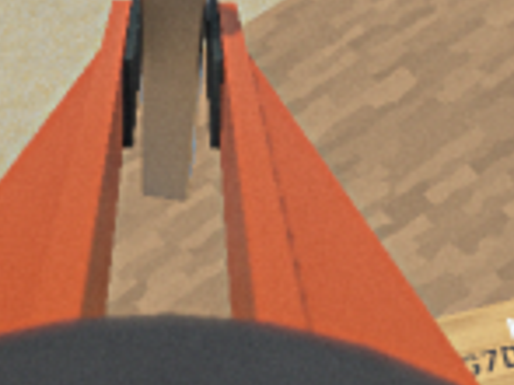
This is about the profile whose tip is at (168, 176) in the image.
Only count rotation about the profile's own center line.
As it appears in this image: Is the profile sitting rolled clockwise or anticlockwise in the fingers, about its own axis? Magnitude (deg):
7 deg clockwise

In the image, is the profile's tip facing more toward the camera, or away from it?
away
